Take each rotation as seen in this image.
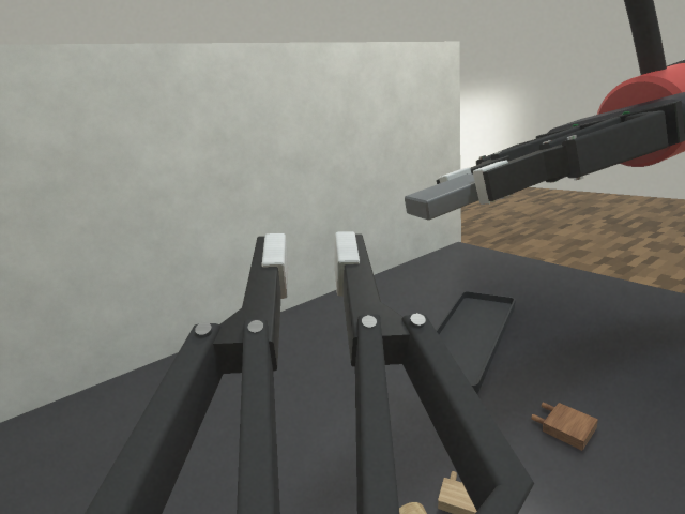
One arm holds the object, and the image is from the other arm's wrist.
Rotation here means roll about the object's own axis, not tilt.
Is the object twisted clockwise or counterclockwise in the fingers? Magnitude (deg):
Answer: Clockwise, 11.1 deg

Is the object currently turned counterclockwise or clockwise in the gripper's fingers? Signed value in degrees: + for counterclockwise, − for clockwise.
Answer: -11.1
